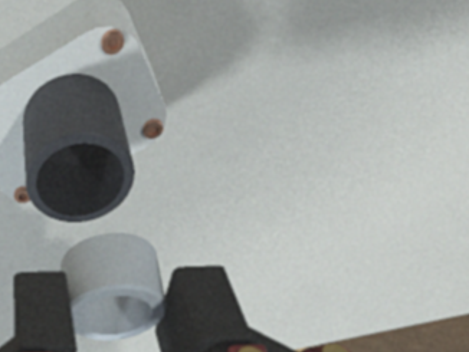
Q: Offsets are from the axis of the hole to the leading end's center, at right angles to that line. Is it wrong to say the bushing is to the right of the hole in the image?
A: No

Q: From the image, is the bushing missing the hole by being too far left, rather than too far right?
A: No

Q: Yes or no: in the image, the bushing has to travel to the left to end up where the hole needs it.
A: Yes

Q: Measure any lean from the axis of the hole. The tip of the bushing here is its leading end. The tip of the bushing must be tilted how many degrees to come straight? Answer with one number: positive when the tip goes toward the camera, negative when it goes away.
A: -6°

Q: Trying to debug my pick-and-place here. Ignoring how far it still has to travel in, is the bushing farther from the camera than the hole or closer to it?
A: Farther
